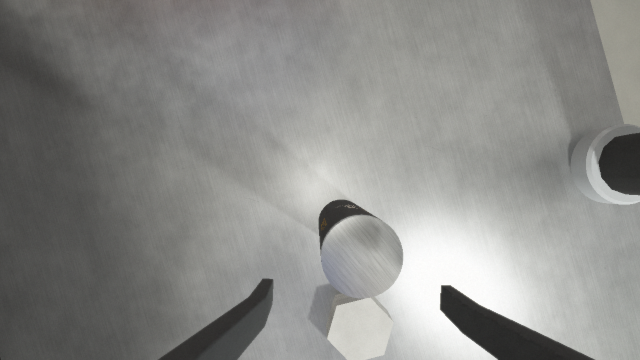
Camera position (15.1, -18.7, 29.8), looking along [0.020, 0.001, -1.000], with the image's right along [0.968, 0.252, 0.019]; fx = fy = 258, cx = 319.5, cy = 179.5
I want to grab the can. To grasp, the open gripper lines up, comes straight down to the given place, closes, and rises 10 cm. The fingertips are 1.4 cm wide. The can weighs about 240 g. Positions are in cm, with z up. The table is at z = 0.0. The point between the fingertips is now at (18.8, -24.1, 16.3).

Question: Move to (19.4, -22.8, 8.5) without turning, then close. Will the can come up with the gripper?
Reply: Yes.

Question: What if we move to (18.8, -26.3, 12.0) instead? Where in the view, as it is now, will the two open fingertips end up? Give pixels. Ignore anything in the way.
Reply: (274, 296) and (401, 300)

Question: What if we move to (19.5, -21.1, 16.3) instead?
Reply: (301, 241) and (467, 247)

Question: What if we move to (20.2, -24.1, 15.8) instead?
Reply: (300, 294) and (460, 299)

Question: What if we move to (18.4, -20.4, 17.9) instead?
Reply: (278, 227) and (468, 234)

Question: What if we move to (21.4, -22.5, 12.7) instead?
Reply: (326, 254) and (457, 259)

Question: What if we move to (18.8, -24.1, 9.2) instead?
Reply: (287, 252) and (397, 256)

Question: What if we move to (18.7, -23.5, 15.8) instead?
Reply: (275, 277) and (435, 283)
